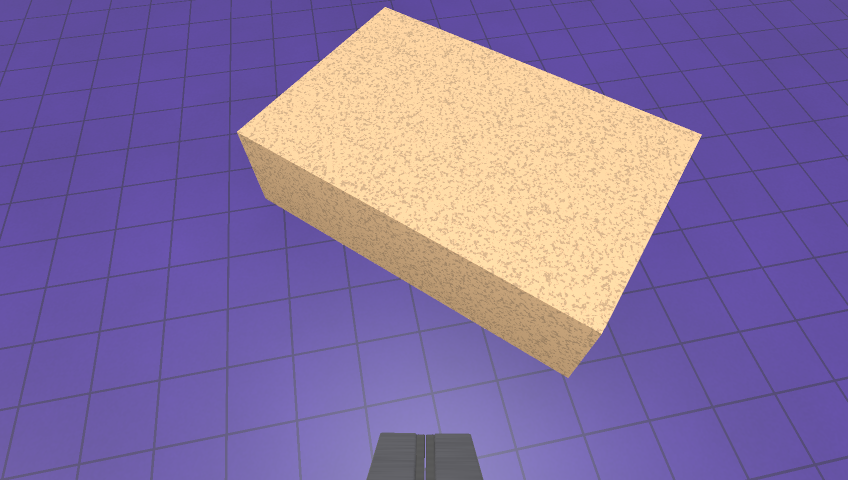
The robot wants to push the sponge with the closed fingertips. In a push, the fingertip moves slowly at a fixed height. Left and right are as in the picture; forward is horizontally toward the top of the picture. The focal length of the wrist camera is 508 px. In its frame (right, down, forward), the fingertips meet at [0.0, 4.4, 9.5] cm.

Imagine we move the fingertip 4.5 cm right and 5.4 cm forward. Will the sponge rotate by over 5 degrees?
Yes

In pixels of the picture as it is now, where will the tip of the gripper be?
[610, 232]

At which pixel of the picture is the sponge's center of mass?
[465, 169]
